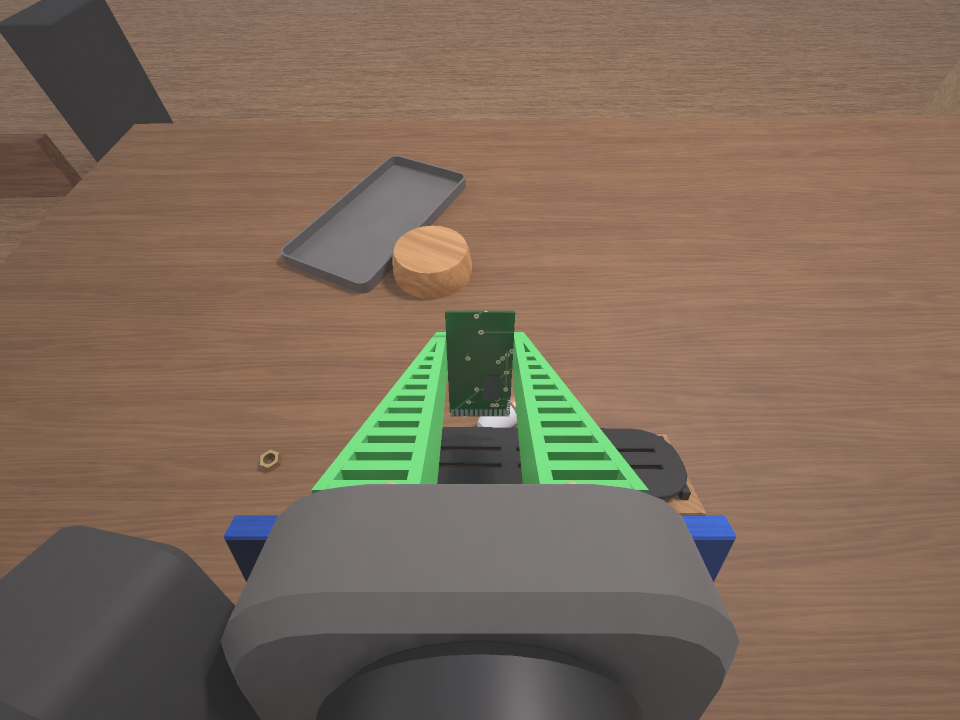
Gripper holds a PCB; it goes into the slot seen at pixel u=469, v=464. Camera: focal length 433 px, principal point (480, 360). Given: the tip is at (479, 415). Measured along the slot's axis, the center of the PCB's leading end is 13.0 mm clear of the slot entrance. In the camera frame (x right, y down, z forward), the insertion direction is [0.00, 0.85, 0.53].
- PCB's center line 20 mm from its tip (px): (479, 377)
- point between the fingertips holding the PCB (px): (479, 347)
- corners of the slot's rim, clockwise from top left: (438, 462), (501, 462), (501, 466), (437, 466)
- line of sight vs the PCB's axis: 48°
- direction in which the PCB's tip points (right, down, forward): [0.00, 0.83, 0.56]
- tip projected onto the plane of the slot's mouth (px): (479, 438)
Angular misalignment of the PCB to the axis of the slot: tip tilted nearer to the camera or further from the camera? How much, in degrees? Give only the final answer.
further, 2°
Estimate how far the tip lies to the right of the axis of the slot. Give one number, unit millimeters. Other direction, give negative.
4.4
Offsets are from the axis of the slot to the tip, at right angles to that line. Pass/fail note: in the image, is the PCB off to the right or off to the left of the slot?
Off to the right
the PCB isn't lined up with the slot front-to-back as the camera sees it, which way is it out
back, away from the camera
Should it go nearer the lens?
Yes
